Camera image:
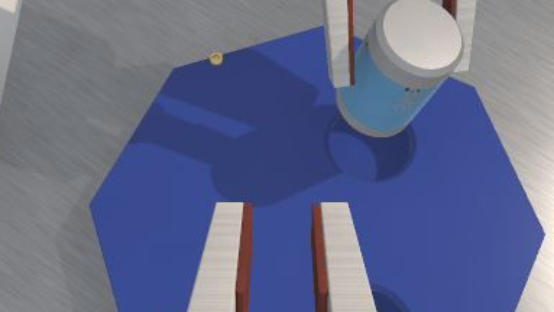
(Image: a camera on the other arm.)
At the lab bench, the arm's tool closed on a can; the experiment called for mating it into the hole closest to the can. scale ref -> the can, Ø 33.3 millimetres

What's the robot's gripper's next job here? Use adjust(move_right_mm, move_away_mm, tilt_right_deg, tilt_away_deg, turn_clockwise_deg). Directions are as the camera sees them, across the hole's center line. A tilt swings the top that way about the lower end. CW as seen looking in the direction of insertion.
adjust(3.3, -7.2, -12, -5, 0)
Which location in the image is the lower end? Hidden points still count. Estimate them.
(373, 103)
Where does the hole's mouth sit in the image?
(370, 141)
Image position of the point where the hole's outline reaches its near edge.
(360, 178)
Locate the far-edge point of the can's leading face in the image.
(380, 75)
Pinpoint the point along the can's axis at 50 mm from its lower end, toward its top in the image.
(422, 33)
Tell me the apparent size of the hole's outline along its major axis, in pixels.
83 px
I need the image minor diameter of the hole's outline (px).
74 px
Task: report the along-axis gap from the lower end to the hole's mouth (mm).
19.7 mm
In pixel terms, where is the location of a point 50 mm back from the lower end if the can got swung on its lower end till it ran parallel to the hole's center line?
(392, 33)
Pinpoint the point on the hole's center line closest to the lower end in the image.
(376, 120)
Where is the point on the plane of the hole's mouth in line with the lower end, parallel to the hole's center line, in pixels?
(367, 125)
